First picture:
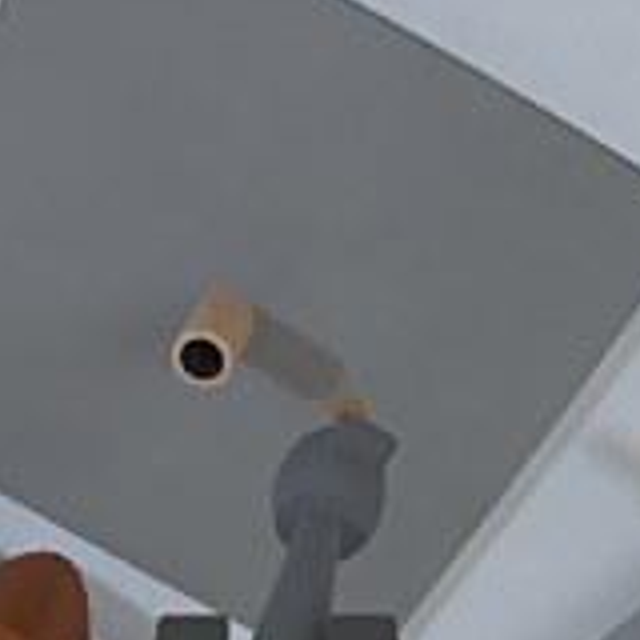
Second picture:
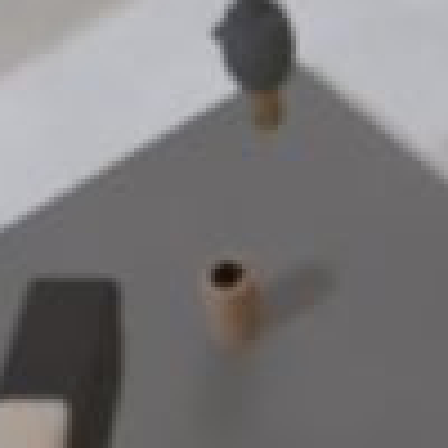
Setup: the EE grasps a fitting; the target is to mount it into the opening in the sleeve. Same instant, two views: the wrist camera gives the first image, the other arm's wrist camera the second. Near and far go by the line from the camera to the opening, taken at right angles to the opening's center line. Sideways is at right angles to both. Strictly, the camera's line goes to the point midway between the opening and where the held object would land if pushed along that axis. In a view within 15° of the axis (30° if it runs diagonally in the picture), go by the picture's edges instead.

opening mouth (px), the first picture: (202, 359)
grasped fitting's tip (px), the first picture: (349, 415)
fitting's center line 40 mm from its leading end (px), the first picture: (302, 595)
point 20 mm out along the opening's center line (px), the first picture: (166, 421)
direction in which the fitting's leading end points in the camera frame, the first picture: [0.18, -0.47, 0.86]
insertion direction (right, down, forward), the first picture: [0.19, -0.45, 0.87]
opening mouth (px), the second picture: (227, 274)
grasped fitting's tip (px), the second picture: (267, 120)
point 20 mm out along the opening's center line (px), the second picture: (212, 201)
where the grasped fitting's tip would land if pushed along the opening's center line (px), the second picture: (277, 181)
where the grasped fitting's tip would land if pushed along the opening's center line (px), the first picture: (365, 362)

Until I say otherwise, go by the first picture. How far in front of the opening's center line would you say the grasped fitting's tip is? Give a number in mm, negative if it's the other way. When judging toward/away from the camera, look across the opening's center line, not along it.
10.8

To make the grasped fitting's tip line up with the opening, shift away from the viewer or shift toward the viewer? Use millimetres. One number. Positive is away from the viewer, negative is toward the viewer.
10.8
